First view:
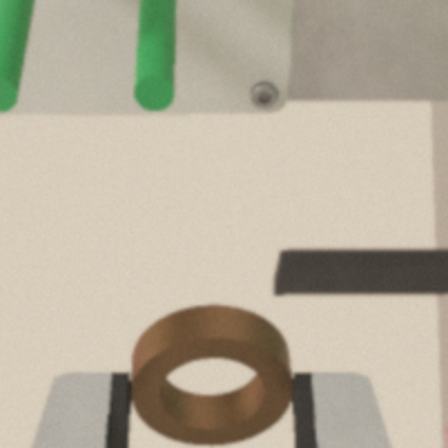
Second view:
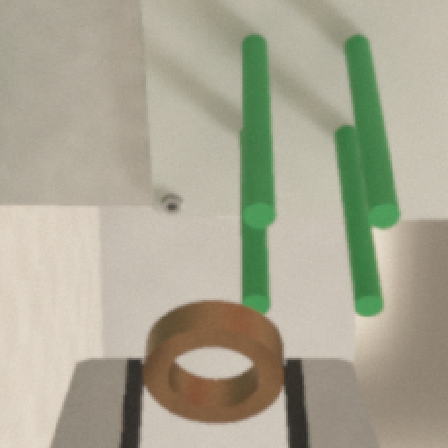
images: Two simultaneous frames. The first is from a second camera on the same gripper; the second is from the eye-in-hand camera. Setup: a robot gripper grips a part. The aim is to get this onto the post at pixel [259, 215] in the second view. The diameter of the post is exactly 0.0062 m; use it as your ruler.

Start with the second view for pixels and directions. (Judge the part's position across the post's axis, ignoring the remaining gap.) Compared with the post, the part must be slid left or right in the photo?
Right
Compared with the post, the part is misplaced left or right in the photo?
Left
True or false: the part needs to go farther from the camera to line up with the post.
True
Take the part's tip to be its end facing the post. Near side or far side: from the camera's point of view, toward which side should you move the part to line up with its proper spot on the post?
Far side
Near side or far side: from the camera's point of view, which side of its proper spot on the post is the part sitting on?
Near side
